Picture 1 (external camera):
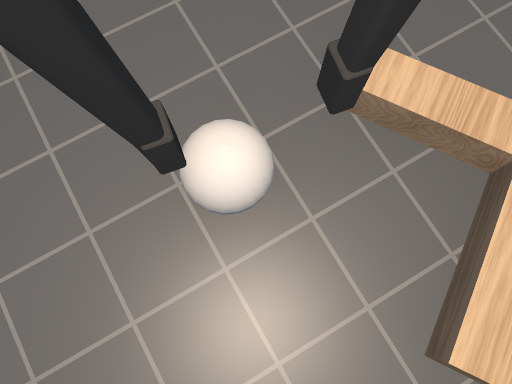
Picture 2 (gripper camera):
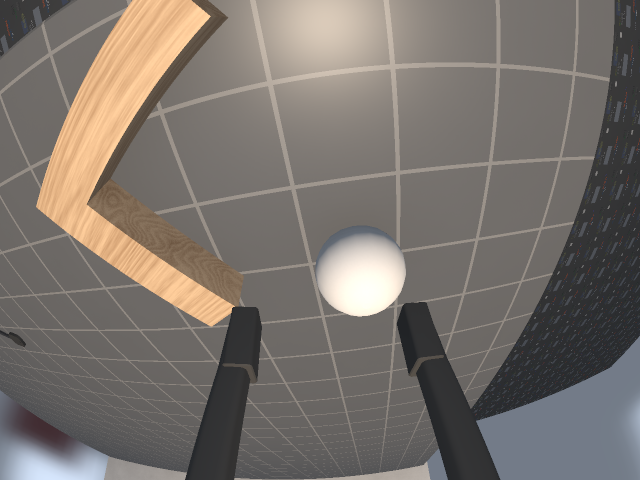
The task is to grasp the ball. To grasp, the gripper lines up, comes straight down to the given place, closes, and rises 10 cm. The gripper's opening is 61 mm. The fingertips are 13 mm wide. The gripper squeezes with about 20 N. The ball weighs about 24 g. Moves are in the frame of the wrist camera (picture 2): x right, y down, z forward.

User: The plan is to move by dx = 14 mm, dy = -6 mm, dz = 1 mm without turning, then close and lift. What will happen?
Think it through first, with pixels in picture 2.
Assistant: Open fingertips: (292, 305) and (428, 300)
Their height above the table: 40 mm
Way in: clear.
The fingers overlap it by 3 mm from their tips.
They meet a corner or a slope.
That's too steep for friction to hold.
Answer: It slips out of the fingers as they lift.

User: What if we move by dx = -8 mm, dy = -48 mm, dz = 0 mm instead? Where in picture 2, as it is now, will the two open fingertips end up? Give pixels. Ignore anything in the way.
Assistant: (240, 206) and (382, 205)

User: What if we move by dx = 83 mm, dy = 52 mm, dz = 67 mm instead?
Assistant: (403, 365) and (479, 355)

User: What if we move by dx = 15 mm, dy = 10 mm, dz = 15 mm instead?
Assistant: (297, 330) and (418, 324)

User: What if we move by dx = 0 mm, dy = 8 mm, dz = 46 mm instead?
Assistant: (275, 311) and (379, 308)

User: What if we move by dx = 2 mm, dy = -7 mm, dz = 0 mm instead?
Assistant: (263, 302) and (403, 298)

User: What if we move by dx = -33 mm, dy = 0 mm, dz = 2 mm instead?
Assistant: (191, 313) and (324, 314)
